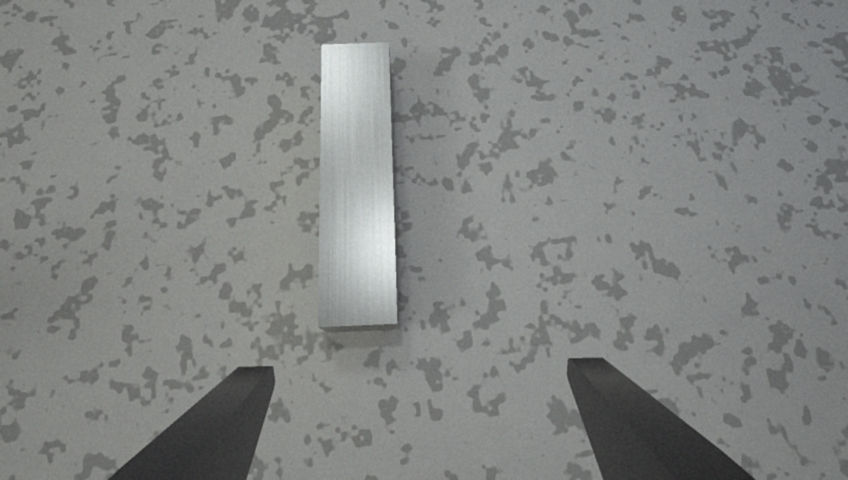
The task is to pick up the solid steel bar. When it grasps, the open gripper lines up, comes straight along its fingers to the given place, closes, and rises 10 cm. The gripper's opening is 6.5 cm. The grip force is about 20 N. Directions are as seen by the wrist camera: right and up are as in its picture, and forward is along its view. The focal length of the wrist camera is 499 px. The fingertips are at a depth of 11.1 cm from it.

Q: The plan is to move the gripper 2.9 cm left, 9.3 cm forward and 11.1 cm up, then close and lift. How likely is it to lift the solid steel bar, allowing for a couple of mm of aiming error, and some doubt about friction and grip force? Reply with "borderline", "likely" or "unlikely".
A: unlikely

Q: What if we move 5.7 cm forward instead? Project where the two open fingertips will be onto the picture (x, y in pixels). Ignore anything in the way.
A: (325, 328) and (518, 323)

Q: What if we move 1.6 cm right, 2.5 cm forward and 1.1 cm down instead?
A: (362, 389) and (600, 383)

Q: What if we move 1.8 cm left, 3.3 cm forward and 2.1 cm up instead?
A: (244, 270) and (471, 265)

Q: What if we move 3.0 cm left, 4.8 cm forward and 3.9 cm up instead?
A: (225, 209) and (430, 204)

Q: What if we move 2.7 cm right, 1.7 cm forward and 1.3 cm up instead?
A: (400, 303) and (653, 297)

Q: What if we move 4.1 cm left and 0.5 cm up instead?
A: (89, 352) and (383, 345)

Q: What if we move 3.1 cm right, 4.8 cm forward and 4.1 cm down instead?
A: (417, 461) and (620, 455)
